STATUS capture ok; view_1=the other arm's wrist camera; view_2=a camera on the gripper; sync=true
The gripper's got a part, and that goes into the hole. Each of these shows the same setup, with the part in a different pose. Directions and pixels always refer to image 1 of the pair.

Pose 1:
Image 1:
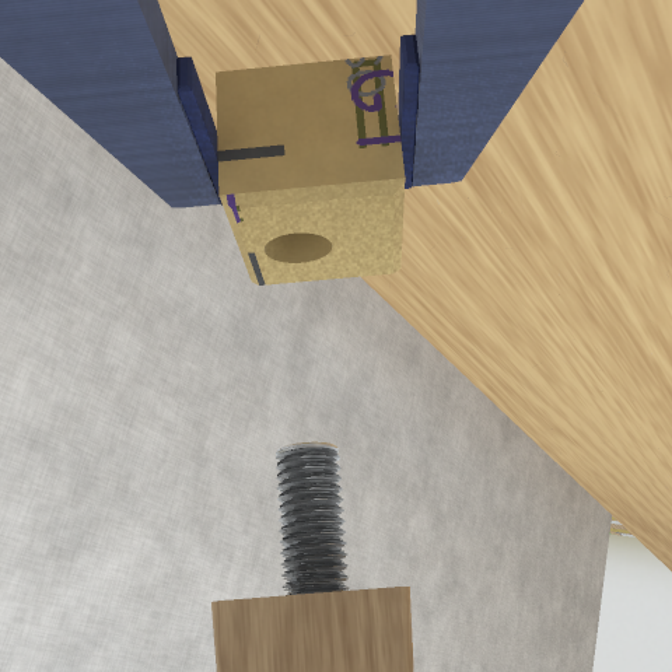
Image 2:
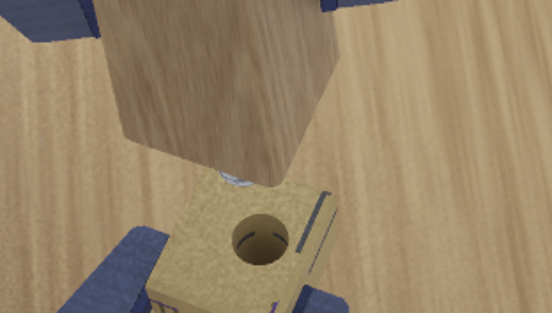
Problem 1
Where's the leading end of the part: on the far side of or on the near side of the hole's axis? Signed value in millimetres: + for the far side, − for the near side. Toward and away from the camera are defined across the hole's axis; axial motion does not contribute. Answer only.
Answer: -1.8

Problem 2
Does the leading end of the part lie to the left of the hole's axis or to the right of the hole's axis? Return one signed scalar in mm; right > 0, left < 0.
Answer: -0.4

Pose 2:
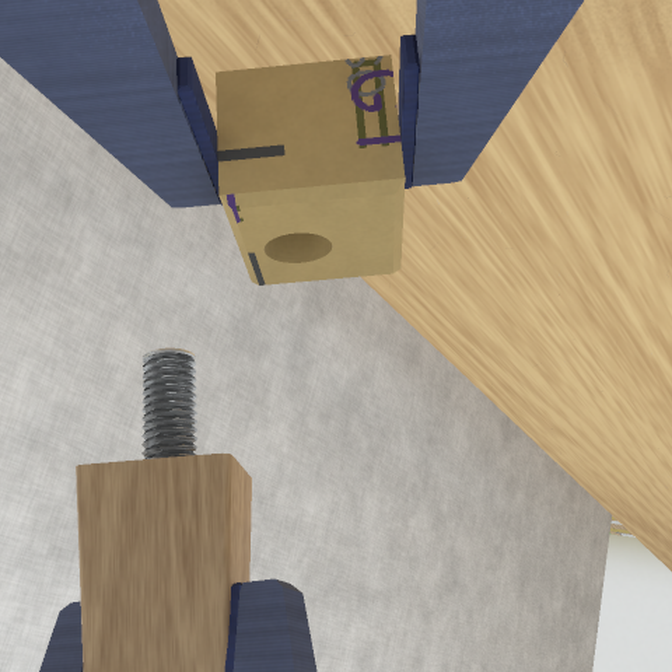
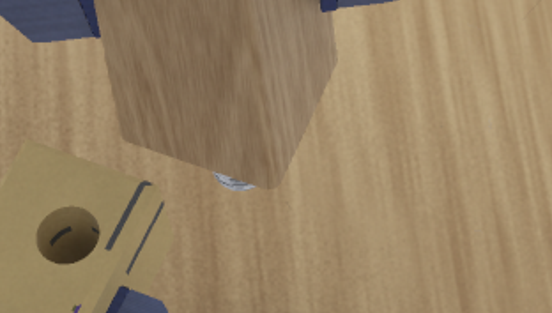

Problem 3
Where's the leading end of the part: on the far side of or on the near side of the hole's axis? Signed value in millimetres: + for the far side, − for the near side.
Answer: 18.1

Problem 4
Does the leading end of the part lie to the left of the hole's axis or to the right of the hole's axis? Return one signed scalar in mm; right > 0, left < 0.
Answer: -18.6

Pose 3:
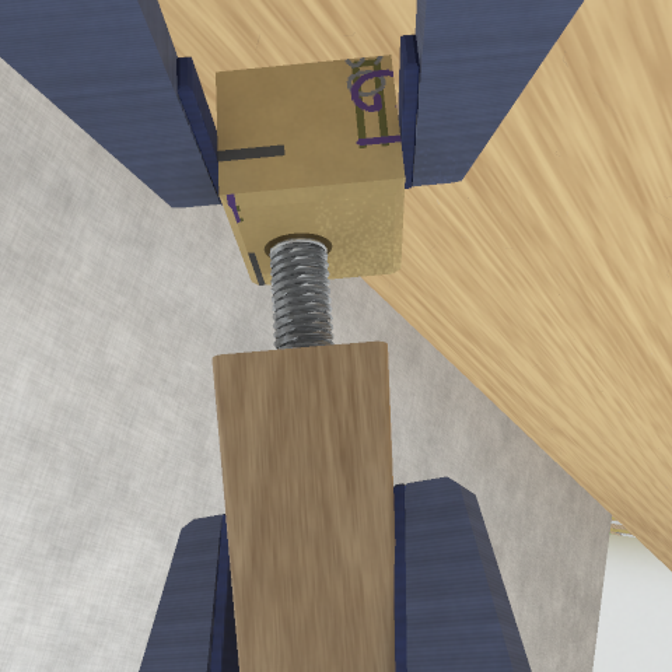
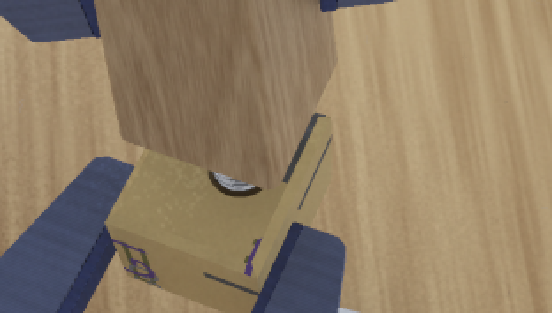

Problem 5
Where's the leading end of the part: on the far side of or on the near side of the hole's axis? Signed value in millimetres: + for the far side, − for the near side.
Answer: 0.0

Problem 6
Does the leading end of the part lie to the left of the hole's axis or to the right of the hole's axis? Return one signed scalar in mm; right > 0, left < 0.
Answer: 0.0

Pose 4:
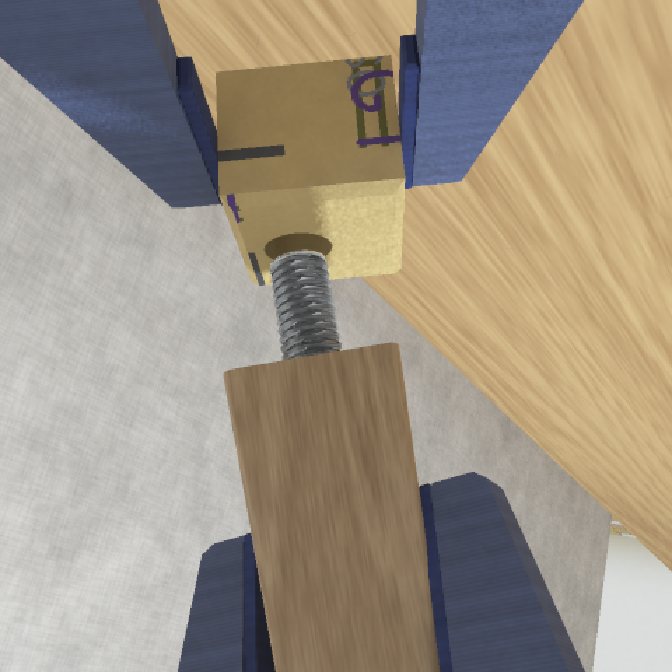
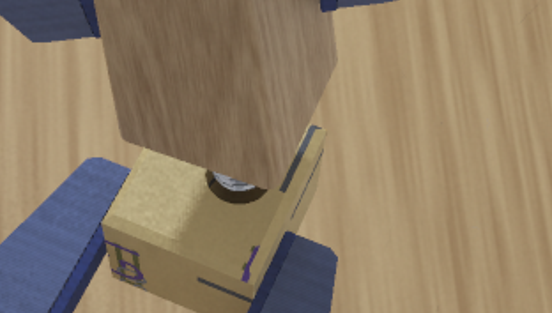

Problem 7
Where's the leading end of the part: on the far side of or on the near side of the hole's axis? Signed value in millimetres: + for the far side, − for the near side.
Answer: 0.2

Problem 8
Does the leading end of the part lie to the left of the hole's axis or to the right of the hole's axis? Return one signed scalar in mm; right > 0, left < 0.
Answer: -0.2
